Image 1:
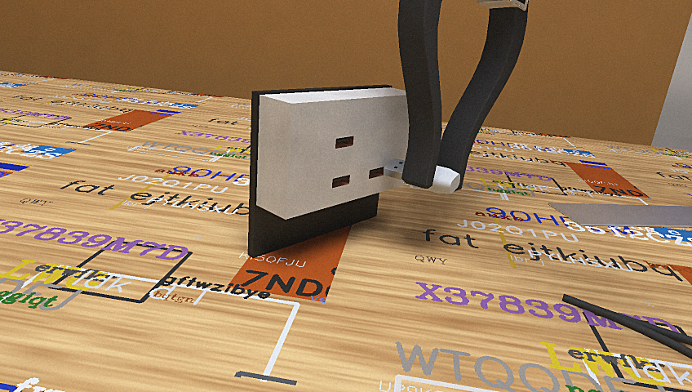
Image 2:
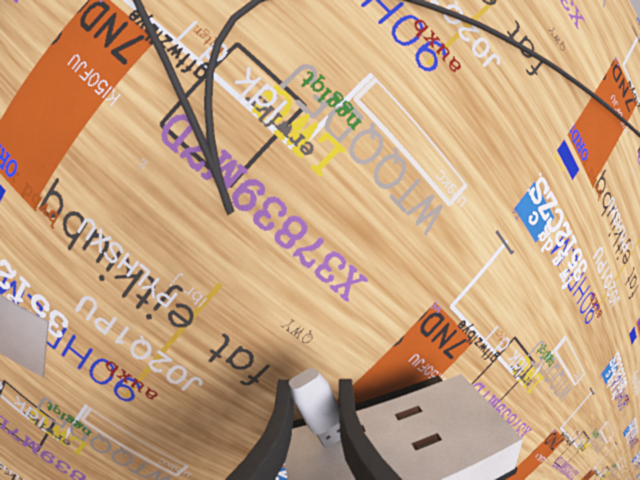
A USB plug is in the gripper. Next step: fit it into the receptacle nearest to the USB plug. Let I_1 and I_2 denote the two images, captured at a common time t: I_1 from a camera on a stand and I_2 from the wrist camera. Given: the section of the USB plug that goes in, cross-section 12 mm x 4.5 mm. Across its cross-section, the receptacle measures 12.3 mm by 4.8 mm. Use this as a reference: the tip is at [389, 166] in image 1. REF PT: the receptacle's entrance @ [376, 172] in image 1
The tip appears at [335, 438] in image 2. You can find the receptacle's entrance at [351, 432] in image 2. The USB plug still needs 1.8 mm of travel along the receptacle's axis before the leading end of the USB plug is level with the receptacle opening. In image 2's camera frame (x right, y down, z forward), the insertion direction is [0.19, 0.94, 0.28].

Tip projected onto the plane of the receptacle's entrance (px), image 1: [386, 165]
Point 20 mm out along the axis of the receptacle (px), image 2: [344, 400]

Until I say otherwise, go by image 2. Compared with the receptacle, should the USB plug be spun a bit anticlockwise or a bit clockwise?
clockwise

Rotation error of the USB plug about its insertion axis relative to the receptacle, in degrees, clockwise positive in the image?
-16
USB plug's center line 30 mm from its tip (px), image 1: [440, 180]
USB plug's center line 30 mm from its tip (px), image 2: [311, 392]

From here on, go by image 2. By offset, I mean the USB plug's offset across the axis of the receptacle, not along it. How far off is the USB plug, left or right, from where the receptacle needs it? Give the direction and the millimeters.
7.5 mm left
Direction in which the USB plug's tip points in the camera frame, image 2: [0.33, 0.90, 0.30]
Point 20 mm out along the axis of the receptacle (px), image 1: [407, 183]

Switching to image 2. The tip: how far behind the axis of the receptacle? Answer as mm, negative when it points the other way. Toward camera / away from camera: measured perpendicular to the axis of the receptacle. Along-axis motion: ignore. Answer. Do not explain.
-3.4

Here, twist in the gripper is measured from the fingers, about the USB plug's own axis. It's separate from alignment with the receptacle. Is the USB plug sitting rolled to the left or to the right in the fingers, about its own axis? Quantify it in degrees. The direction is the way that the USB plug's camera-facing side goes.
Right, 29°
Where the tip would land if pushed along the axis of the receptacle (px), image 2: [335, 441]

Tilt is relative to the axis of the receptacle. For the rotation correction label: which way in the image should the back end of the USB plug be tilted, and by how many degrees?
Right, 8°

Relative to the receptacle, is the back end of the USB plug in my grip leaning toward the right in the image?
No
